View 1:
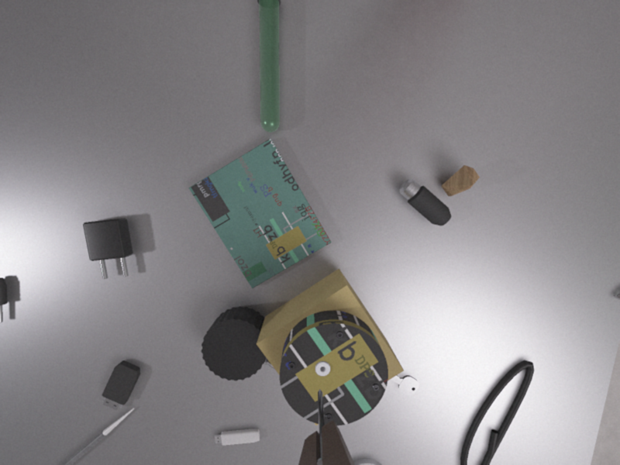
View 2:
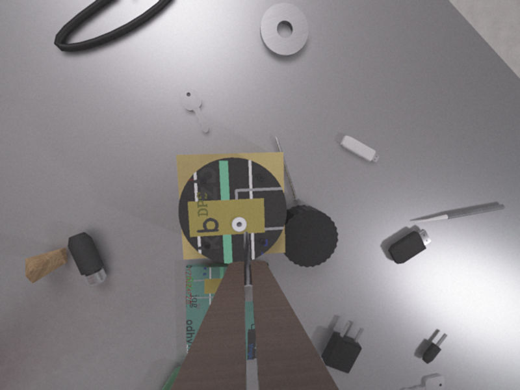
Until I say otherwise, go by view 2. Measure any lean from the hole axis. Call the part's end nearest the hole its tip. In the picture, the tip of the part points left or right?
right
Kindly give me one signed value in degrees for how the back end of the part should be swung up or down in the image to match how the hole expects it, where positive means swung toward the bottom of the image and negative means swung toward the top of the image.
-7°
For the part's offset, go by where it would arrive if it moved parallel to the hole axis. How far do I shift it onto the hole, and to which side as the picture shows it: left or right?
3.7 mm to the left
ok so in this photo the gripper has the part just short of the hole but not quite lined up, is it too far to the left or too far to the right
too far to the right
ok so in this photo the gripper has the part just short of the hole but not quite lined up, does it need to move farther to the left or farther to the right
farther to the left
